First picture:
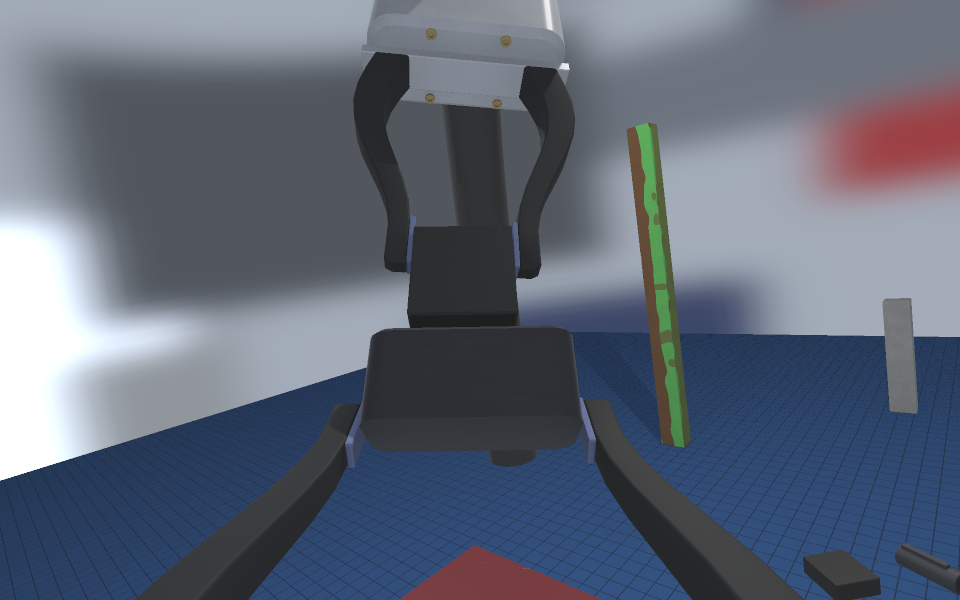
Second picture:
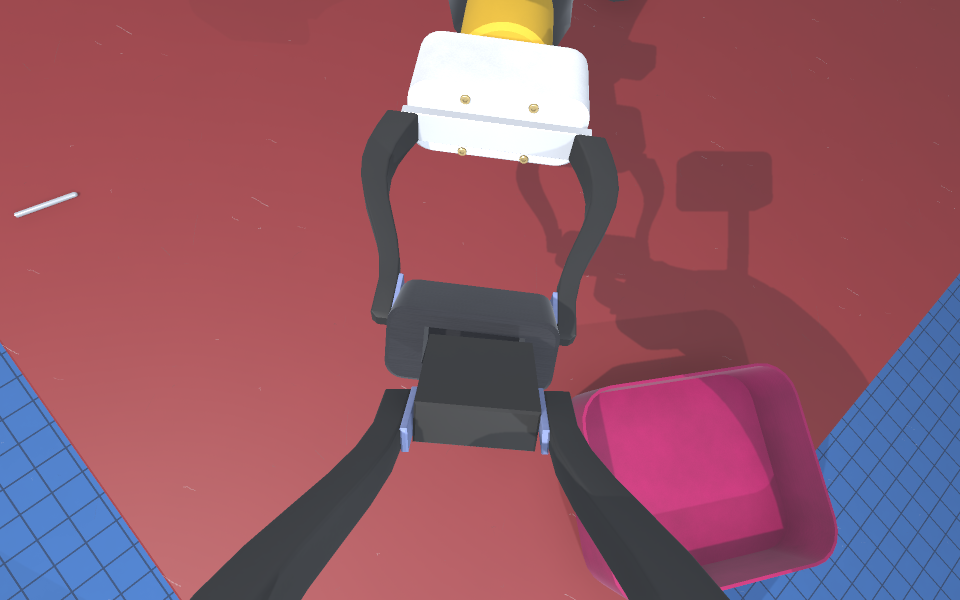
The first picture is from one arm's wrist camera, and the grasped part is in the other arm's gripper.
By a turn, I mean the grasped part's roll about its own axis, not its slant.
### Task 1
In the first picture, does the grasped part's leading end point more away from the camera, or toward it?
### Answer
toward
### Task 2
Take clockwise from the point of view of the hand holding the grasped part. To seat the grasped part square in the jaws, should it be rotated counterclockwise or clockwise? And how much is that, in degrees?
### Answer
5.3 degrees counterclockwise
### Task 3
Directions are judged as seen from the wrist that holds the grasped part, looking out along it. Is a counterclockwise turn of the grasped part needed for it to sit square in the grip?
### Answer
yes
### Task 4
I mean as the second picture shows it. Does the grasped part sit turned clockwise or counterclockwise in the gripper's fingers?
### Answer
clockwise
